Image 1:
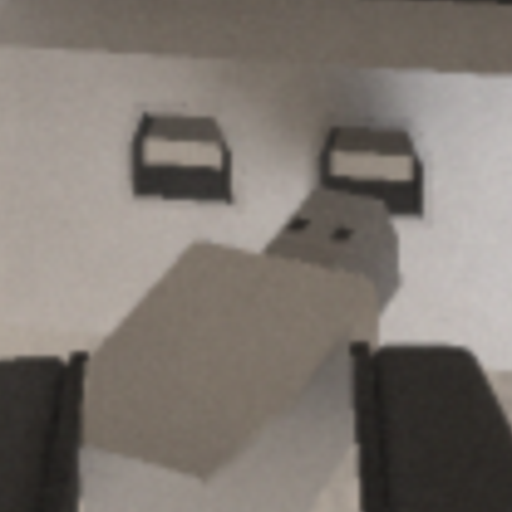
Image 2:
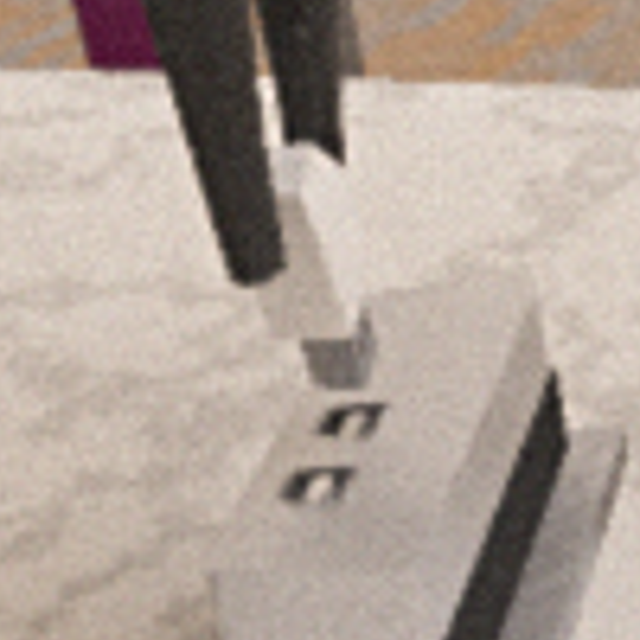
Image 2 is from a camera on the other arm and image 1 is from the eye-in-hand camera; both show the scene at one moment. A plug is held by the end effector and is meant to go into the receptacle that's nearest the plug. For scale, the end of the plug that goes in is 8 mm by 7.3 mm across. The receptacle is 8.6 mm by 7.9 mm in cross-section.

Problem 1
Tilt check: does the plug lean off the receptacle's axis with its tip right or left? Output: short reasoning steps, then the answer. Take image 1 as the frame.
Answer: Tip at x=351, y=233
30 mm back along its center line: x=167, y=475
If it were straight, that would be at x=289, y=490
The difference has a component of 122.9 px left
At about 16.03 px/mm, that's 122.9 / 16.03 = 7.7 mm
Its rear end leans asin(7.7 / 30) = 15° that way, so its tip points right
So: right
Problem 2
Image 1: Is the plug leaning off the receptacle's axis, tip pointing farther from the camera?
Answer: no
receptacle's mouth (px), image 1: x=370, y=171
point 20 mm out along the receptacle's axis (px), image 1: x=336, y=311
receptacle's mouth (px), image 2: x=350, y=420
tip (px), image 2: x=345, y=369
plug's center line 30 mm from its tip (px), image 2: x=287, y=190
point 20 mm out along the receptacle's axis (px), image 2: x=321, y=285
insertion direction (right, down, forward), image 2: [0.16, 0.85, 0.50]
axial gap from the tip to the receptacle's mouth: 7.9 mm
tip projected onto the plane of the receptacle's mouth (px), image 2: x=356, y=422
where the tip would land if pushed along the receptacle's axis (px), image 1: x=364, y=181
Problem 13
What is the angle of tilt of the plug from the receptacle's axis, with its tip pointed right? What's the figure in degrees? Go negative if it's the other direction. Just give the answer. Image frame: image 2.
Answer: 4
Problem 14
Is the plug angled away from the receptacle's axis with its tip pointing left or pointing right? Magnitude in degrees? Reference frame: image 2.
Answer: right, 4°
